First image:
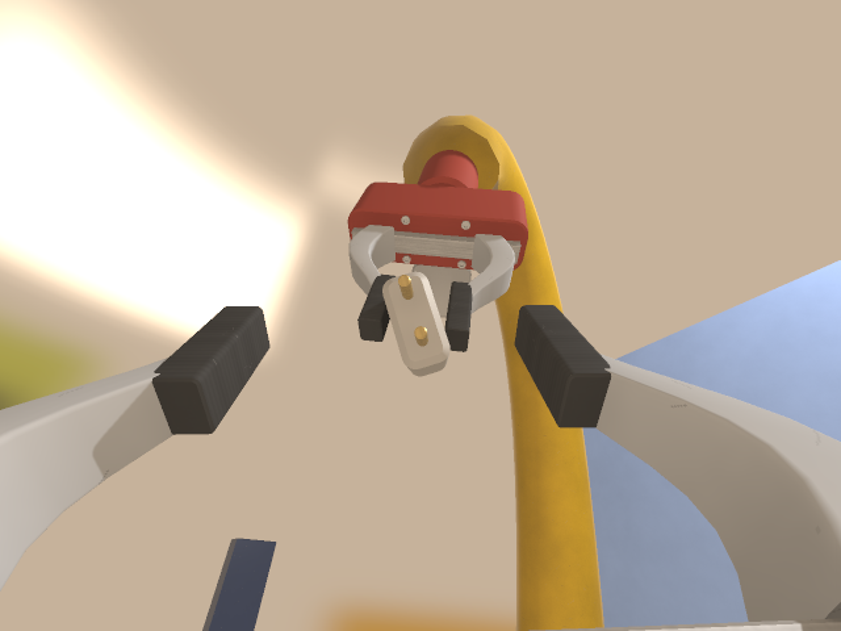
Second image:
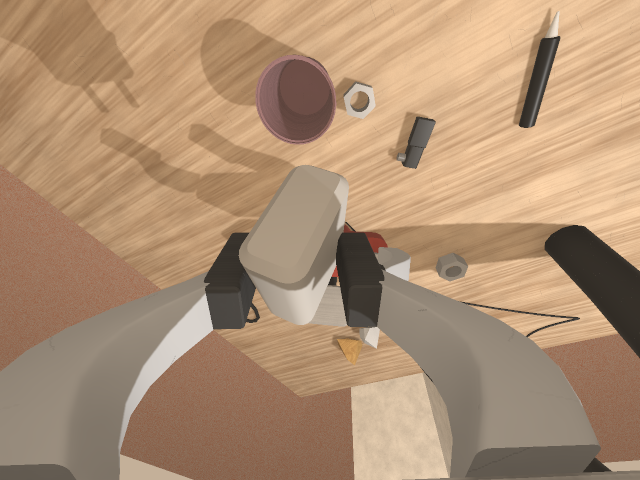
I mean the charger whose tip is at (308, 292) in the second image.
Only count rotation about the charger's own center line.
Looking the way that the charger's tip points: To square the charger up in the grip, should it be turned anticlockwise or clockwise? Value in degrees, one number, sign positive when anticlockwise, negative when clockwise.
25

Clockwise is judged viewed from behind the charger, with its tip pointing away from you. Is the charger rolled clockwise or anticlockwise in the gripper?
clockwise
